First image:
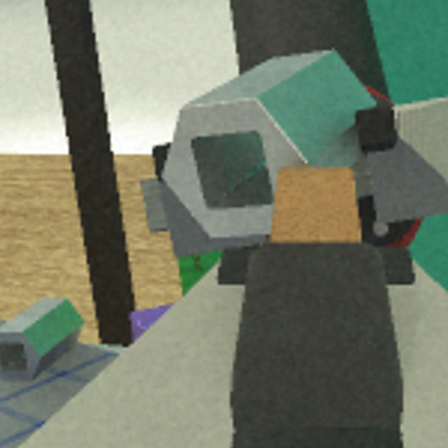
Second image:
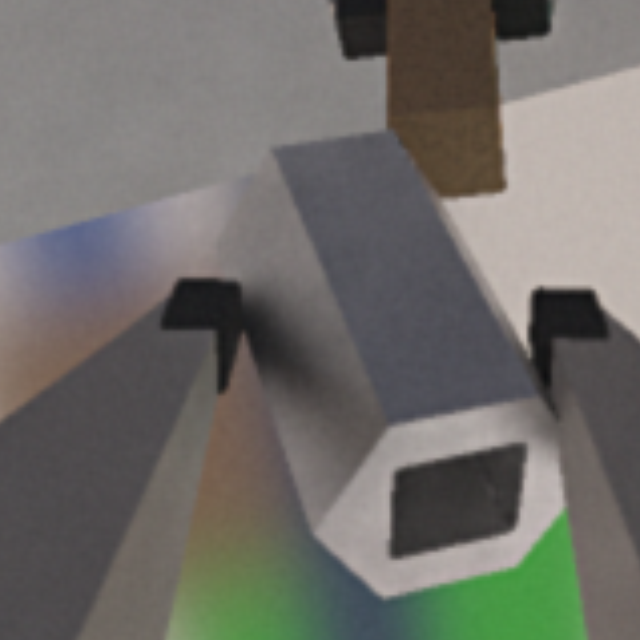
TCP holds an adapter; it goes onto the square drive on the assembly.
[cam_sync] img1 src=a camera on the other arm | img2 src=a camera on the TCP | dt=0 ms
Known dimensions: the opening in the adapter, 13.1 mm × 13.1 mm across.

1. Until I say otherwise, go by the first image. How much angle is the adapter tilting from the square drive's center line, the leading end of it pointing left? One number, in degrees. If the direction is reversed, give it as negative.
18
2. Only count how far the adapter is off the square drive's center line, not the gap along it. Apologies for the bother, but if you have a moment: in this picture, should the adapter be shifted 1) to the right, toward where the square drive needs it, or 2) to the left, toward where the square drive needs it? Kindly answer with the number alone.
1
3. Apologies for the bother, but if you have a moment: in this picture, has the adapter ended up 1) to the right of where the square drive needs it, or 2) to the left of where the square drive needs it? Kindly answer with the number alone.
2
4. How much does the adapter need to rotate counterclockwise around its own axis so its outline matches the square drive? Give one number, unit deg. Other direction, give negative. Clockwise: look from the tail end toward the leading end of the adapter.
11
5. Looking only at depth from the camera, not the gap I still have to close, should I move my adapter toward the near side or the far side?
Toward the far side.
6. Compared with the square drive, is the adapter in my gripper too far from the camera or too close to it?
It's too close to the camera.
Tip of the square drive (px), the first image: [315, 204]
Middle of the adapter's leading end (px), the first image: [232, 171]
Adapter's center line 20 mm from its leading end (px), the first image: [273, 140]
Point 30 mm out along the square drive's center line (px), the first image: [315, 153]
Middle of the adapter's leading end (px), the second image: [331, 223]
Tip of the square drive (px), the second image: [447, 156]
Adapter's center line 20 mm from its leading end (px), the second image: [382, 335]
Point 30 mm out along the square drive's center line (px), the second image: [451, 344]
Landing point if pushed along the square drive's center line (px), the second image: [333, 199]
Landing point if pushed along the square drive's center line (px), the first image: [230, 179]
